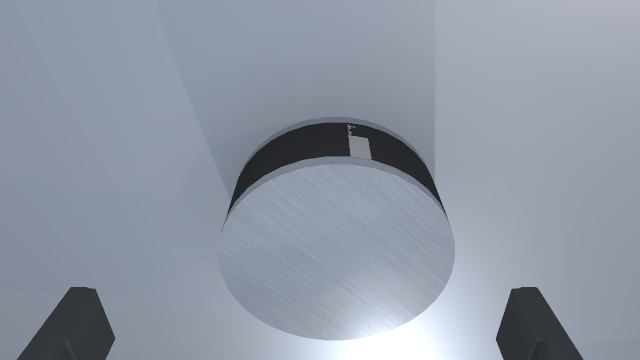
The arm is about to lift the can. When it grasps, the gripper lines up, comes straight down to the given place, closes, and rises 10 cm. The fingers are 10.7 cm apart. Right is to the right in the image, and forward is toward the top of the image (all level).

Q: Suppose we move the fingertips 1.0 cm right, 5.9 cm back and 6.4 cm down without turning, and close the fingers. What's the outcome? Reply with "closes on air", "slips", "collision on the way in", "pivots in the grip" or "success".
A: slips

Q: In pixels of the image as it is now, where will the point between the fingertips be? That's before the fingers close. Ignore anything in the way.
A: [333, 290]
